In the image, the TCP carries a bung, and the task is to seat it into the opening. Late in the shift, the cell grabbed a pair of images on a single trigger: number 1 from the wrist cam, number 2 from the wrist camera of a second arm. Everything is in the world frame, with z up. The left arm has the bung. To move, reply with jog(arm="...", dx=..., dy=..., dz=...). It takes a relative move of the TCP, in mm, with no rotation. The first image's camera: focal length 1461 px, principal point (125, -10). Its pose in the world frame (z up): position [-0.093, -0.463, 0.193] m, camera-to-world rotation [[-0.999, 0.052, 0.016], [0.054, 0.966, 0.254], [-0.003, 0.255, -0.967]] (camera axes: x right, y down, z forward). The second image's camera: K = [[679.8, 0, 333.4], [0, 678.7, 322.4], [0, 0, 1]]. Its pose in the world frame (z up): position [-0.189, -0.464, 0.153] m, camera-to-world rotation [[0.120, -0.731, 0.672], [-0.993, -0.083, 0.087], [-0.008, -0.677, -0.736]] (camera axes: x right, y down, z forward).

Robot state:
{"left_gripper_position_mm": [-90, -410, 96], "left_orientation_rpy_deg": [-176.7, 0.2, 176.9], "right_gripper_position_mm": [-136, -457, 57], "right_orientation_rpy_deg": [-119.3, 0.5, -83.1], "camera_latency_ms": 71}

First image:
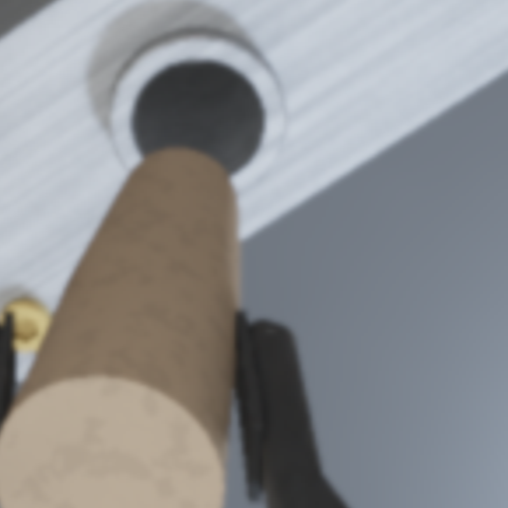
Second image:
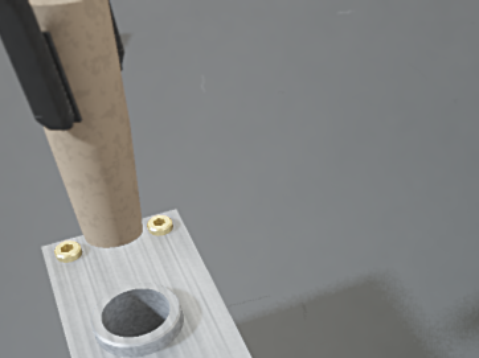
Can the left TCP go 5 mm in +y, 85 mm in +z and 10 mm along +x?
jog(arm="left", dx=10, dy=5, dz=85)

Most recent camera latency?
71 ms
